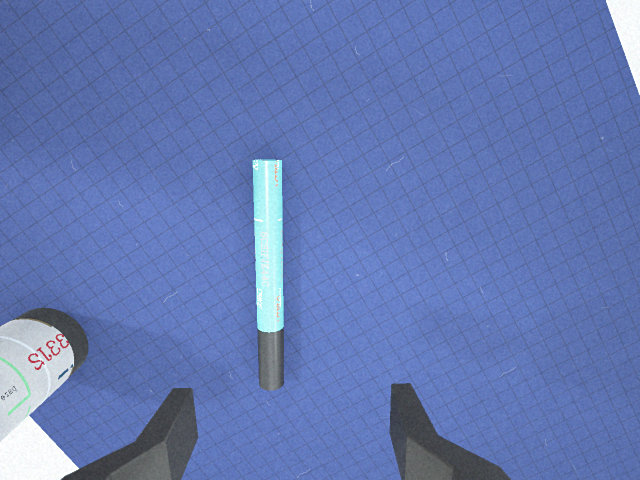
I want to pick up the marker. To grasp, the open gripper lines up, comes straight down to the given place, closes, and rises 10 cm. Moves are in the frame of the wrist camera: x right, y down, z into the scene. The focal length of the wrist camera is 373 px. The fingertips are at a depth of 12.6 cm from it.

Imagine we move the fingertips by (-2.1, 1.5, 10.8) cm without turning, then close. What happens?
It's held firmly, and lifts cleanly.

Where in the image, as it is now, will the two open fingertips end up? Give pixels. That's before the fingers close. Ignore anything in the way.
(220, 357) and (325, 355)

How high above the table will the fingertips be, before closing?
0.9 cm

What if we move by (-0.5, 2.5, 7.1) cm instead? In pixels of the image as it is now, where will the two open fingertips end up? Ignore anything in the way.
(231, 398) and (356, 396)

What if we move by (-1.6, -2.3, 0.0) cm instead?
(147, 347) and (342, 343)

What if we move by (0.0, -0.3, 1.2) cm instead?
(206, 390) and (384, 386)

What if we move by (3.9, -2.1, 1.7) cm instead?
(310, 339) and (482, 336)

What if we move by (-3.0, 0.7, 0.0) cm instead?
(105, 434) and (300, 430)

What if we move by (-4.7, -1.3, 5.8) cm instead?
(140, 333) and (273, 330)

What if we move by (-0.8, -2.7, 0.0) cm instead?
(171, 335) and (366, 331)
